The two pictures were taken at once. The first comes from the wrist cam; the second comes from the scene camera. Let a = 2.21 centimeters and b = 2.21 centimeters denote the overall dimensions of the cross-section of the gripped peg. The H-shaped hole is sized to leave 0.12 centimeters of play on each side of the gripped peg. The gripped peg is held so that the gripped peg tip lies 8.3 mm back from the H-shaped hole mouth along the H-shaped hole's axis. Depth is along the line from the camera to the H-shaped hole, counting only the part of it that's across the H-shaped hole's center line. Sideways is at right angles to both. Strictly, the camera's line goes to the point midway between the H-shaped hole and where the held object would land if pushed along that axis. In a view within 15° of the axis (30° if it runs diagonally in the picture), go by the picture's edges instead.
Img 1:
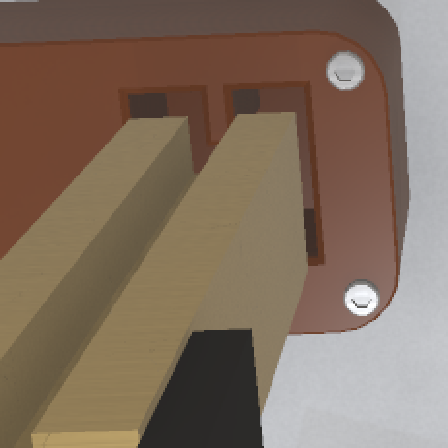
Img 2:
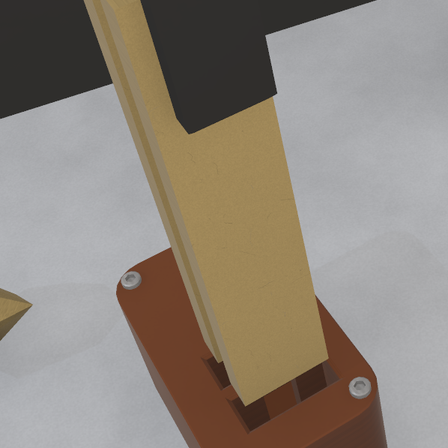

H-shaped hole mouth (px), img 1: (223, 178)
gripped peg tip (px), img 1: (220, 196)
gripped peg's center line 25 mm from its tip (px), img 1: (190, 248)
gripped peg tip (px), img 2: (265, 349)
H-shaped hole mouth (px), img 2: (271, 367)
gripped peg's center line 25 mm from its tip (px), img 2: (246, 283)
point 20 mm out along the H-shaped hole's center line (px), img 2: (257, 317)
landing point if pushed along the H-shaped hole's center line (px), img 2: (271, 369)
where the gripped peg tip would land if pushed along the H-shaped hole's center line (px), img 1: (229, 180)
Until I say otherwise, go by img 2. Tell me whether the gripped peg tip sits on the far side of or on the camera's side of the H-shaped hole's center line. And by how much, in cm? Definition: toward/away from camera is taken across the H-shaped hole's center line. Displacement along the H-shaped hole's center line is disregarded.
0.1 cm to the camera's side
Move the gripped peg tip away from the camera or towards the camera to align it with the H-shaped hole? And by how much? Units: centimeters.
0.1 cm away
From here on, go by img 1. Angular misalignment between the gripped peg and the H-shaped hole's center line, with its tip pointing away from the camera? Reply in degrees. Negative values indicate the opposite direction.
0
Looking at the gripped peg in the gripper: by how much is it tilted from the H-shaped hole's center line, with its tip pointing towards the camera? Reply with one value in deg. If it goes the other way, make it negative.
0
